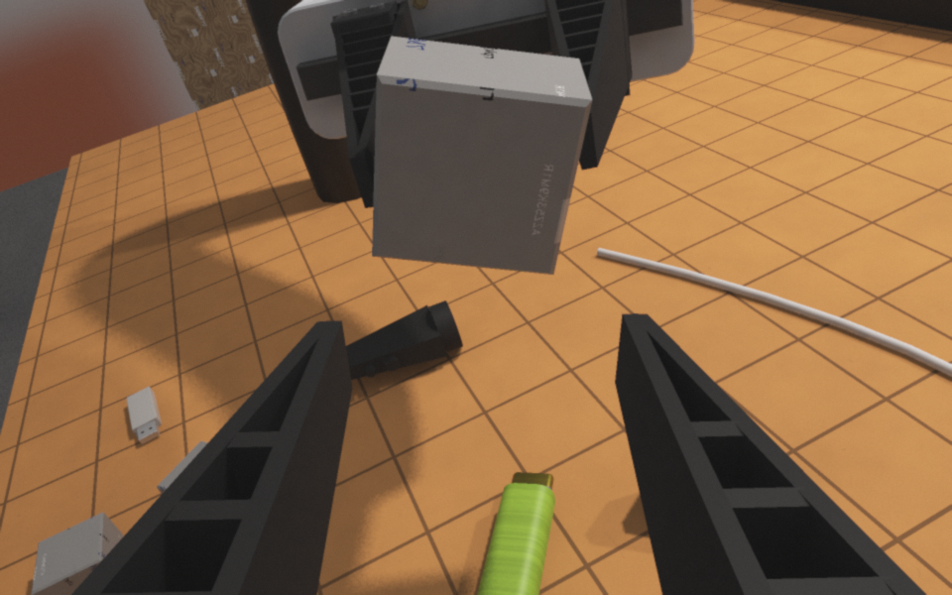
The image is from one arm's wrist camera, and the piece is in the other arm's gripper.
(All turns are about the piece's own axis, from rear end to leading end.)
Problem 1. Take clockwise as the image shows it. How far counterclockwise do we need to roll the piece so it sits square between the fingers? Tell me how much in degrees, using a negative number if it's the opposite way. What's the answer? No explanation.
18

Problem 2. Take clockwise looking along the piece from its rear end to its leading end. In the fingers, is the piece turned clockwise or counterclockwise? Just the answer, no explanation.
counterclockwise

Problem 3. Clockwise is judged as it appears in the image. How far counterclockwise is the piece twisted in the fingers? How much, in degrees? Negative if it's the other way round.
-18
